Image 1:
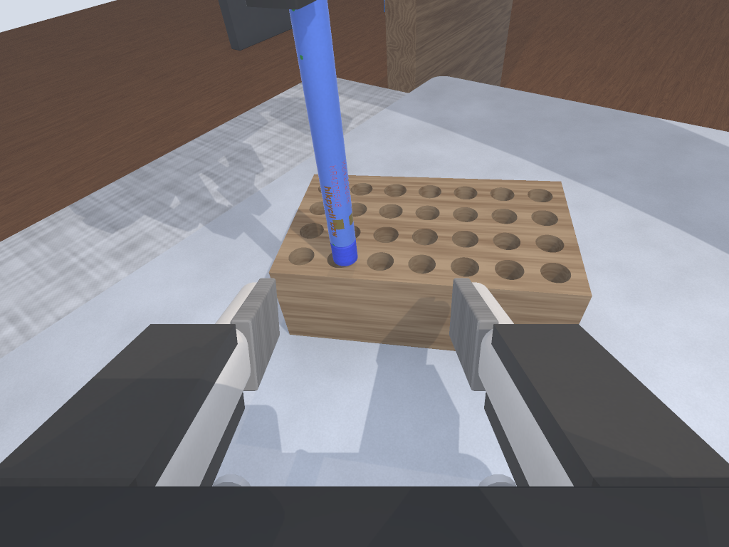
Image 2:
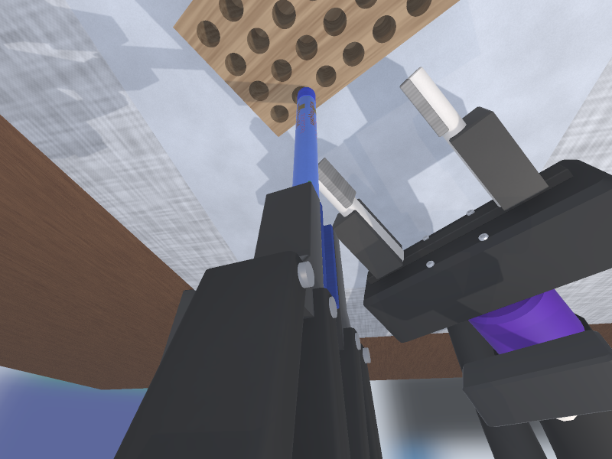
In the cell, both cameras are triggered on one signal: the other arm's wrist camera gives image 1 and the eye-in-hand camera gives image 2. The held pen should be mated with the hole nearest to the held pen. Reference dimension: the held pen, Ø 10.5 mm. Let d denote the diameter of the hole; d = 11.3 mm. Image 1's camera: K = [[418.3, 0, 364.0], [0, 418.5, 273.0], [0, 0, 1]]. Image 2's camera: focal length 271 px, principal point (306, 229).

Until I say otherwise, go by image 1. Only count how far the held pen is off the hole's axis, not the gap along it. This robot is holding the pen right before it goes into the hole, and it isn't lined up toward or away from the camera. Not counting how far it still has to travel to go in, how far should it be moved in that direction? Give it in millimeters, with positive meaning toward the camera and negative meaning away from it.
-1.9 mm

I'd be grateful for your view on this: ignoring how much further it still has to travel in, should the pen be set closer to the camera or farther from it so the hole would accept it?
farther

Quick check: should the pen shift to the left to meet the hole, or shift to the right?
It should shift to the left.

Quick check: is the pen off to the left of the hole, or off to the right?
It's off to the right.

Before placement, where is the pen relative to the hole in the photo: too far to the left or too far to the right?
It's too far to the right.
